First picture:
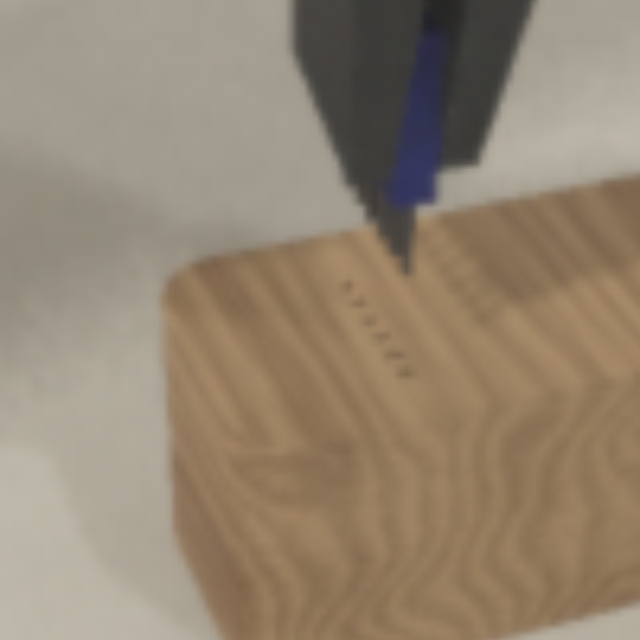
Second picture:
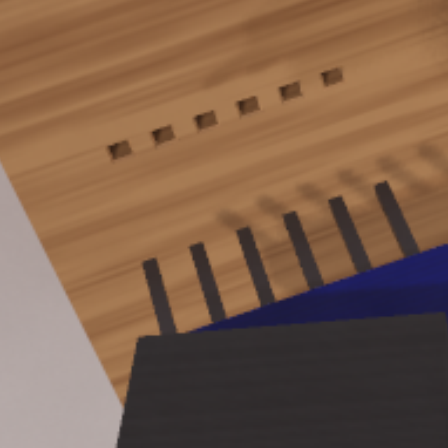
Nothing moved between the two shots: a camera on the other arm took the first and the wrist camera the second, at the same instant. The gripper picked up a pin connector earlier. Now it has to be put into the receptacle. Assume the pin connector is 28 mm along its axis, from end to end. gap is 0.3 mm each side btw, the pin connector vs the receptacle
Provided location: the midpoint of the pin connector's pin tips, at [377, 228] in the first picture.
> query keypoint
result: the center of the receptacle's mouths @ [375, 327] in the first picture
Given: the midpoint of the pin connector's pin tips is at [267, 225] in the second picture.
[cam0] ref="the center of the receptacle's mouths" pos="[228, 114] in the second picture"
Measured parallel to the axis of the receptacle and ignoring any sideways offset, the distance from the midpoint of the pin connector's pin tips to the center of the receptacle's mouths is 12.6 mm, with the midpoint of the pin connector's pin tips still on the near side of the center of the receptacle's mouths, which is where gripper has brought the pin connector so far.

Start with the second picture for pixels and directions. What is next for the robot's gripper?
It's lined up and straight, so guide it straight in.
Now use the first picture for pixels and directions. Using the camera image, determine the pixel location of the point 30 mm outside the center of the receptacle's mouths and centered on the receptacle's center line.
[379, 78]
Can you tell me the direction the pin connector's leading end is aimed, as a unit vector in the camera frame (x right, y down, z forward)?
[-0.02, 0.79, 0.61]
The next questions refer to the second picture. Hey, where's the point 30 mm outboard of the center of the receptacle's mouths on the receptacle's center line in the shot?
[336, 410]
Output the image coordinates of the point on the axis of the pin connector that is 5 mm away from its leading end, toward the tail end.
[285, 274]
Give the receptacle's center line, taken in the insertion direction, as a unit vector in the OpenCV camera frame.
[-0.31, -0.62, 0.72]
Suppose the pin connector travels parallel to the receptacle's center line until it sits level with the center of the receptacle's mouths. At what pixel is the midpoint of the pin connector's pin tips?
[226, 115]
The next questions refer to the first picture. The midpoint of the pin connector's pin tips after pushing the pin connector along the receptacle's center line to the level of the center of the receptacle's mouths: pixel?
[375, 327]
